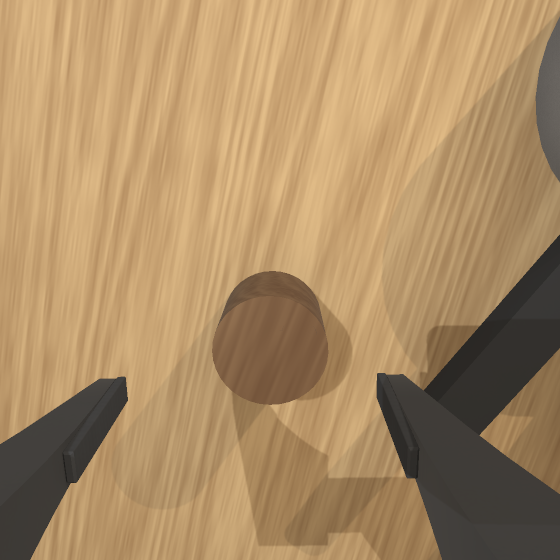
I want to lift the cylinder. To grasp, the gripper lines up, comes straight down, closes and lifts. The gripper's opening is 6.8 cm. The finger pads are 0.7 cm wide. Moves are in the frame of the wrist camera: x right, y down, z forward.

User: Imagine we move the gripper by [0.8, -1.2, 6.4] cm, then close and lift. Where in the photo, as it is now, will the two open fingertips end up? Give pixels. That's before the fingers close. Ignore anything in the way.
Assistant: [195, 323] and [366, 321]

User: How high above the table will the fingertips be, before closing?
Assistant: 2.3 cm

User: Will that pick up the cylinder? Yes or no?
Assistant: Yes

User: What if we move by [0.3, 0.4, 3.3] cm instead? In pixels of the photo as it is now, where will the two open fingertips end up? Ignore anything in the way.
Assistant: [165, 380] and [367, 377]

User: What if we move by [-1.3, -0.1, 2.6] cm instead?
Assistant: [109, 368] and [319, 364]
